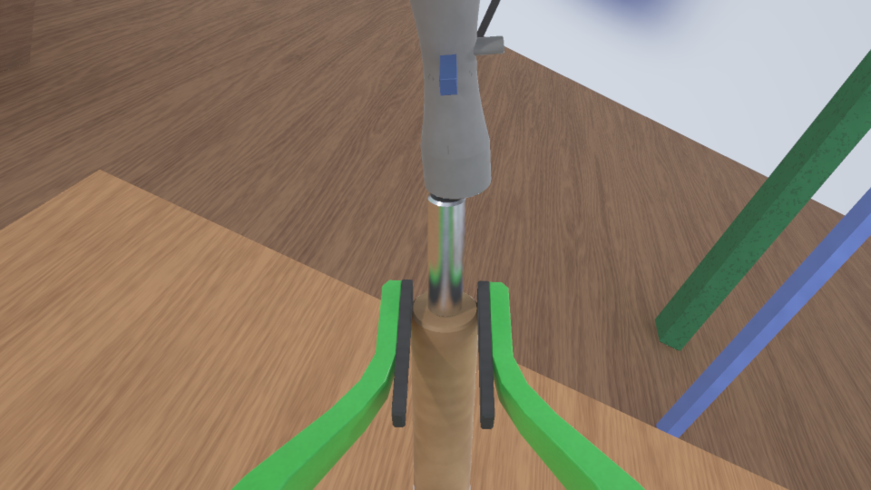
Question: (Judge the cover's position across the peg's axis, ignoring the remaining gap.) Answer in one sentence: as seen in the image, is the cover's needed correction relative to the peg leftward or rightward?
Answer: Its needed correction is leftward.
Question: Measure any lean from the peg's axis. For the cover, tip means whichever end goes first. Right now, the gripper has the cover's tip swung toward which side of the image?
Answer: Right
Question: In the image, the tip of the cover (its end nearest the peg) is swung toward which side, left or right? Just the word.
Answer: right
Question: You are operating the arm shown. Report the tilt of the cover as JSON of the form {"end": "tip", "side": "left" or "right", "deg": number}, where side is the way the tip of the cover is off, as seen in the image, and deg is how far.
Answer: {"end": "tip", "side": "right", "deg": 5}
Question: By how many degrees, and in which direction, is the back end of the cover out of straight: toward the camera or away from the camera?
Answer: 2°, toward the camera
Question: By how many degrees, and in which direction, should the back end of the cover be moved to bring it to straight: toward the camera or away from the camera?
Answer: 2°, away from the camera
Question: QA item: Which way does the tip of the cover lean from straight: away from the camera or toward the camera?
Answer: The tip leans 2° away from the camera.
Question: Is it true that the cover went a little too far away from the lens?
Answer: Yes
